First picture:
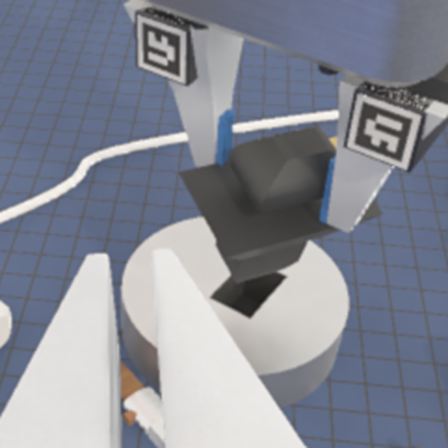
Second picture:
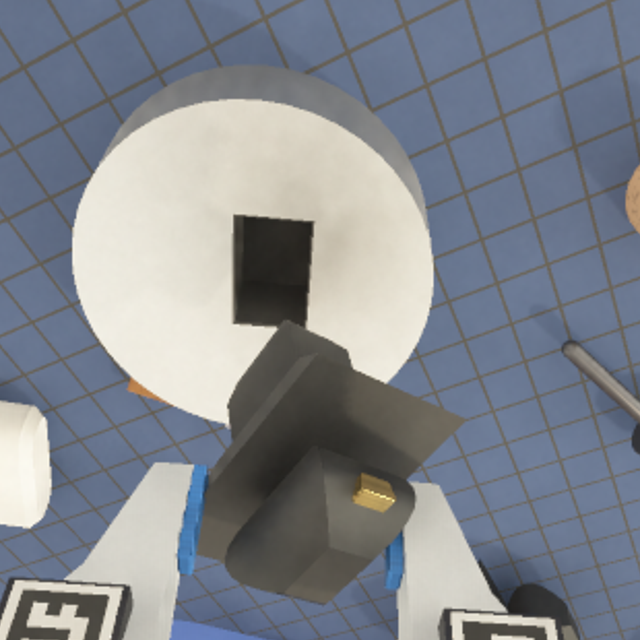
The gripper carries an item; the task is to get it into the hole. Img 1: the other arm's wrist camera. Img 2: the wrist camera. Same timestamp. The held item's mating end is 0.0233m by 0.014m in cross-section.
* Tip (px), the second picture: (282, 361)

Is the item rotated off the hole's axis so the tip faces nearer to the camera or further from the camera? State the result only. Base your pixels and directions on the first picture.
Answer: Further

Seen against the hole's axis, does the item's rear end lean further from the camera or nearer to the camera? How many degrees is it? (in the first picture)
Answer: 10° nearer
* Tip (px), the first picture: (253, 262)

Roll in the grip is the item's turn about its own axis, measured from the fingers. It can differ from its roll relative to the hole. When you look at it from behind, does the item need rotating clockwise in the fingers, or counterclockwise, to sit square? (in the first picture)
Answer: counterclockwise

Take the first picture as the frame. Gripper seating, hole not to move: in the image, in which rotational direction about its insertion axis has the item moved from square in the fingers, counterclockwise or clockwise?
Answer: Clockwise
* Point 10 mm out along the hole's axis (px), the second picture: (267, 299)

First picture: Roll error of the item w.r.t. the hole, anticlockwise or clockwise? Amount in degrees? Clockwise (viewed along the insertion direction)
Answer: 30° clockwise

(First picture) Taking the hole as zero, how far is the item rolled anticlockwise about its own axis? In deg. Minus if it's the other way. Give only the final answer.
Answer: -30
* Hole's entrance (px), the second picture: (271, 275)
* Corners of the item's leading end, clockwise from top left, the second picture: (284, 319), (329, 339), (281, 399), (237, 382)
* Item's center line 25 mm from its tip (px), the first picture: (272, 213)
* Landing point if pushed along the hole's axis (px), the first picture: (246, 305)
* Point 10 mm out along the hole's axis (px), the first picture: (252, 265)
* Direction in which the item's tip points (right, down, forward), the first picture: [-0.13, 0.57, 0.81]

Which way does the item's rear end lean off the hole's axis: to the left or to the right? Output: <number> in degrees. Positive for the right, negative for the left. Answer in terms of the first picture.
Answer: +8

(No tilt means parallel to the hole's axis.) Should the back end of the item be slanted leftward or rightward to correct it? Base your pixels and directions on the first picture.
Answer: It should be slanted leftward.
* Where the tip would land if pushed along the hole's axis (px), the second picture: (288, 310)

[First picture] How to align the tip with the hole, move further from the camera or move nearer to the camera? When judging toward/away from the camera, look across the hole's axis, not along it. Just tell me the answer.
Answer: Further

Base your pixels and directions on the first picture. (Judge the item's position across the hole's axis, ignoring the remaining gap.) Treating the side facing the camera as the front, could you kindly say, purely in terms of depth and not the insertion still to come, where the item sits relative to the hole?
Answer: In front of it
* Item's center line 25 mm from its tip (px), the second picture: (301, 448)
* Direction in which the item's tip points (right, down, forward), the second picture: [-0.17, -0.76, 0.63]
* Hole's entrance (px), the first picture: (248, 286)
